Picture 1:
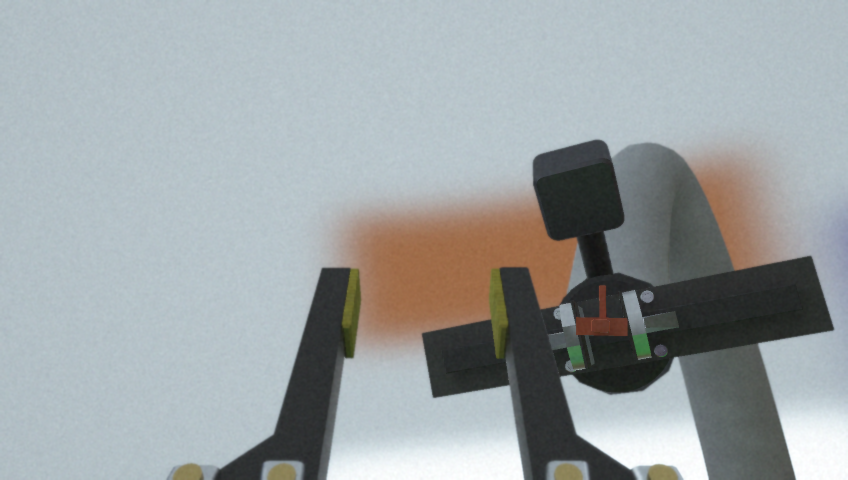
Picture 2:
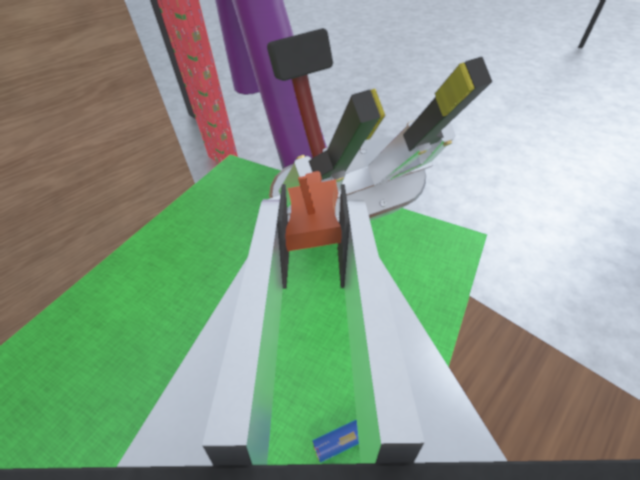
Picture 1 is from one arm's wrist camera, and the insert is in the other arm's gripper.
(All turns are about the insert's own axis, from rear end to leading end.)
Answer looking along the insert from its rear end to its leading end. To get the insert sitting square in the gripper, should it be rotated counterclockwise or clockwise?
Clockwise
